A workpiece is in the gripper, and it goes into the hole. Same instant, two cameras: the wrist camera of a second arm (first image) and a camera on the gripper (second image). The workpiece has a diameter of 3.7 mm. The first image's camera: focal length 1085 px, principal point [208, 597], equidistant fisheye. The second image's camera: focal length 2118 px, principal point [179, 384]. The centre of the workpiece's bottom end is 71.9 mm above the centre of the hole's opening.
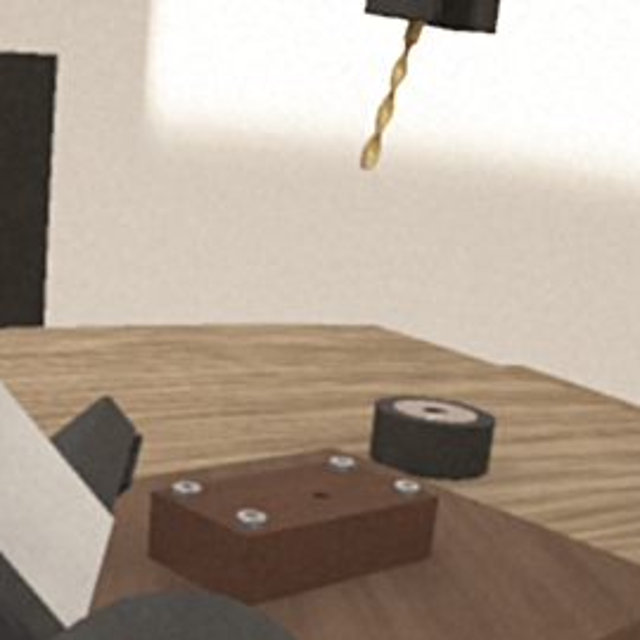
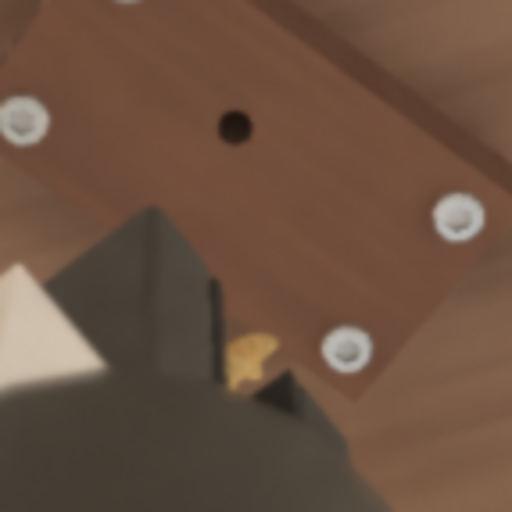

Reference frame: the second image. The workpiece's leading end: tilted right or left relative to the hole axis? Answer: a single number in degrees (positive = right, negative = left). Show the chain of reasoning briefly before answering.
Leading end at [258, 349]
10 mm back along its center line: [232, 372]
If it were straight, that would be at [255, 398]
The difference has a component of 25.6 px left
At about 12.51 px/mm, that's 25.6 / 12.51 = 2.0 mm
Its tail end leans asin(2.0 / 10) = 12° that way, so its leading end points right
=> +12
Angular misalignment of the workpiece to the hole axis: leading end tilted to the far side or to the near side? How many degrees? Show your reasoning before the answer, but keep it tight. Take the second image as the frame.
Leading end at [258, 349]
10 mm back along its center line: [232, 372]
If it were straight, that would be at [255, 398]
The difference has a component of 22.1 px to the near side
At about 11.41 px/mm, that's 22.1 / 11.41 = 1.9 mm
Its tail end leans asin(1.9 / 10) = 11° that way, so its leading end points to the far side
=> far side, 11 degrees
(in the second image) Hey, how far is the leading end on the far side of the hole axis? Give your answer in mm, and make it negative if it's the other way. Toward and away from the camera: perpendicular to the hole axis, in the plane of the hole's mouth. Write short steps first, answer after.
The second image: leading end at [258, 349], hole at [234, 128]
The first image: leading end at [365, 168], hole at [321, 495]
Let g be the gap along the axis, d the offset away from the second image's camera, and s the offset to the right in the second image
s ≈ 4.3 mm
In the second image it looks 18.2 mm out along the axis: 0.3 g + 0.95 d - 0.03 s = 18.2
In the first image it looks 67.3 mm out along the axis: 0.96 g + 0.06 d - 0.29 s = 67.3
Solving: g = 71.6 mm, d = -3.3 mm
=> -3.3
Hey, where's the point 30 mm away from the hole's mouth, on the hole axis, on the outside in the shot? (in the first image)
[335, 362]
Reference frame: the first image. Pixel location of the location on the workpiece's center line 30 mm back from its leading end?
[411, 37]
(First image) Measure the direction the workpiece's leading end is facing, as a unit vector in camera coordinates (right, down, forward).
[-0.32, 0.91, 0.25]
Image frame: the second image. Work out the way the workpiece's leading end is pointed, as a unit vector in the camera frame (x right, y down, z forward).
[0.25, -0.20, 0.95]
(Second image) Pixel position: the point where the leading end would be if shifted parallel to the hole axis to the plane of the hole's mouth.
[273, 105]
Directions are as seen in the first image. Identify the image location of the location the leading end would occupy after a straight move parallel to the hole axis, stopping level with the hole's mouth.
[330, 502]
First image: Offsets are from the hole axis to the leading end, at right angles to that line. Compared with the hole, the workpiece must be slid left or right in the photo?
Left
